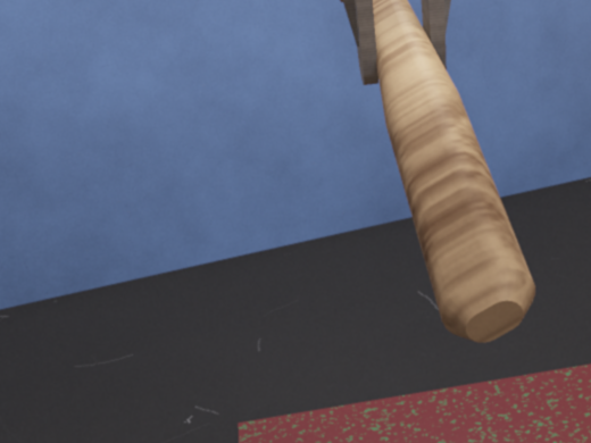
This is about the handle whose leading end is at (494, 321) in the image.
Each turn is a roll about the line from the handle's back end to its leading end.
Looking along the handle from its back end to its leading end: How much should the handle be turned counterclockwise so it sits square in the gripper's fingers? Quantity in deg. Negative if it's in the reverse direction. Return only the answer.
+27.6
